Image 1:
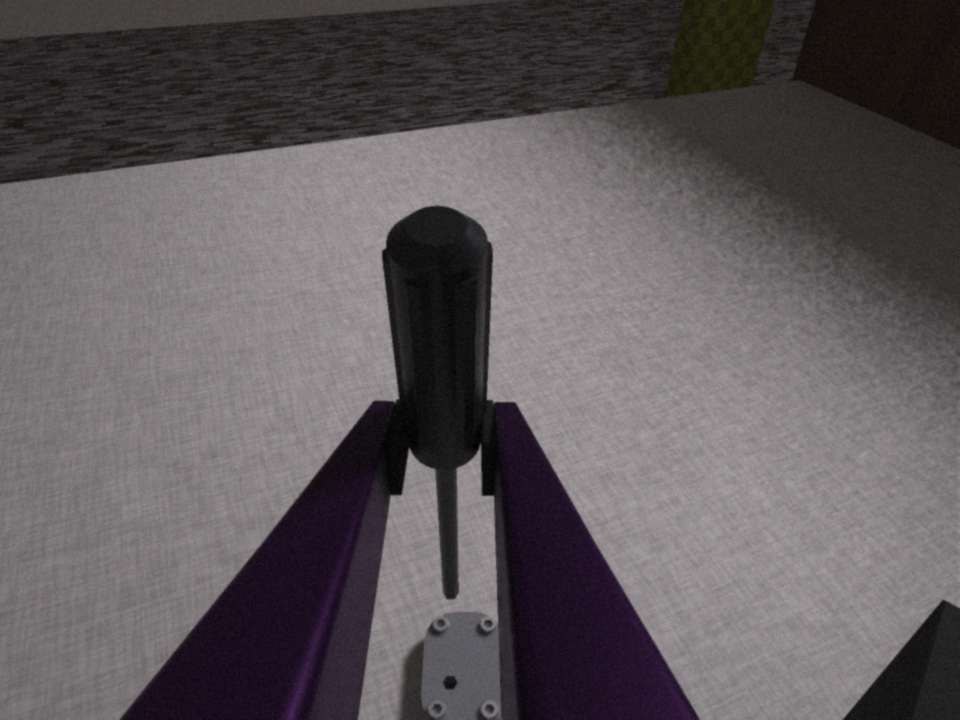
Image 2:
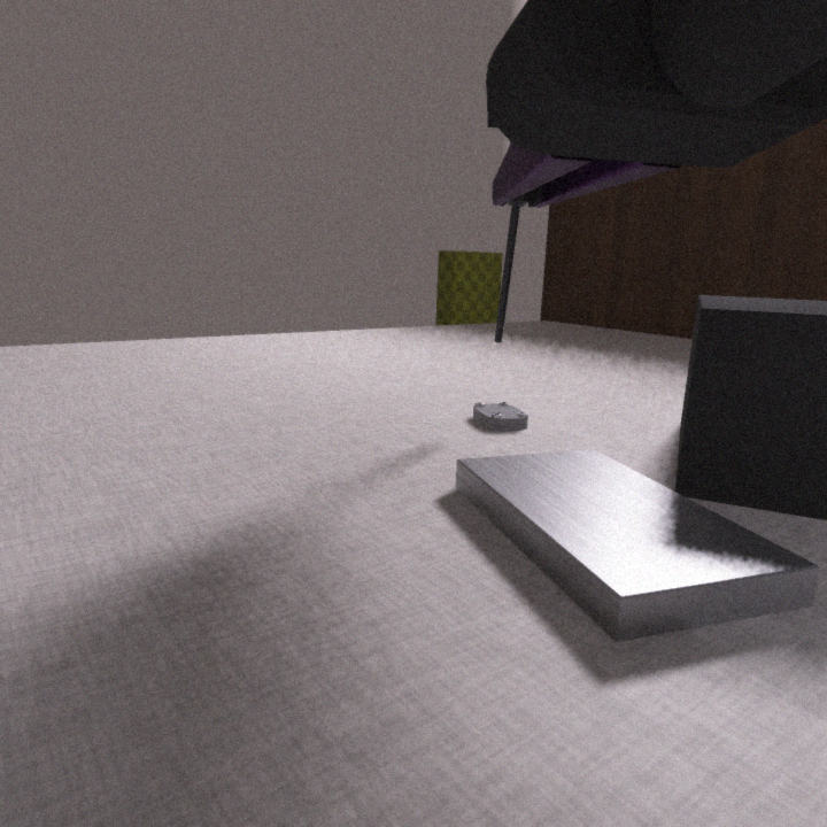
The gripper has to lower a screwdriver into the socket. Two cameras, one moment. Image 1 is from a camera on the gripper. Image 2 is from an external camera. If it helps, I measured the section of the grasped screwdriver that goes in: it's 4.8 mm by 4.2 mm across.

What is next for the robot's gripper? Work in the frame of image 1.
Tilt the screwdriver's top 10° farther from the camera, pivoting on its tip. Move the screwdriver 0.6 mm left and 6.4 mm closer to the camera. Then slide it straight in.
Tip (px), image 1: x=450, y=593
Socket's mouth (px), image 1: x=450, y=682
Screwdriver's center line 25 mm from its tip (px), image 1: x=449, y=557
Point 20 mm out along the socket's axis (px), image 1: x=449, y=652
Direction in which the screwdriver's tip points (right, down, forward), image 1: [-0.02, 0.64, 0.76]
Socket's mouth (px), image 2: x=496, y=413
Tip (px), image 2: x=497, y=342
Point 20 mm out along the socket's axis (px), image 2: x=498, y=381
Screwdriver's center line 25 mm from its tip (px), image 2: x=503, y=301
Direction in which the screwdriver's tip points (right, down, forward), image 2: [-0.07, 0.91, 0.40]
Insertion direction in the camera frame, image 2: [-0.03, 0.97, 0.24]
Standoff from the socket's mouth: 43.5 mm
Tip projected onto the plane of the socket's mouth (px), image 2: x=493, y=410
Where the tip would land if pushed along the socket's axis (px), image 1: x=451, y=663
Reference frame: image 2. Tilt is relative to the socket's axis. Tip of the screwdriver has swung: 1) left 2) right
1
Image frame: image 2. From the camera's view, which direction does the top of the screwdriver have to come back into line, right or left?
Left
